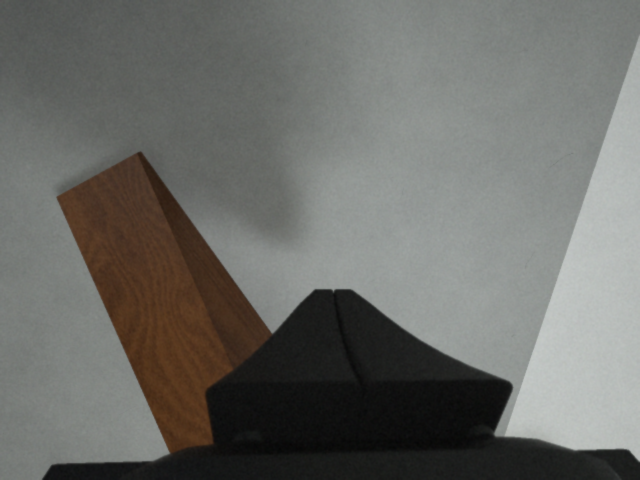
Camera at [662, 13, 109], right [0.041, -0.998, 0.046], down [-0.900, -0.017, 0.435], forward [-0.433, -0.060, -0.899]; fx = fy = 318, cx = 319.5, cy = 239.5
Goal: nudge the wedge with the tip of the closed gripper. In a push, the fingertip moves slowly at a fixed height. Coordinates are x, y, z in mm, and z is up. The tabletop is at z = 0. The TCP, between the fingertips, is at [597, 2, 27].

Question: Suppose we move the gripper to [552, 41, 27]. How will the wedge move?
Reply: It slides, and turns clockwise by about 40° (seen from above).

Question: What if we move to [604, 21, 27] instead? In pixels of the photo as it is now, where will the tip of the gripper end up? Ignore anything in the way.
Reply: [274, 291]
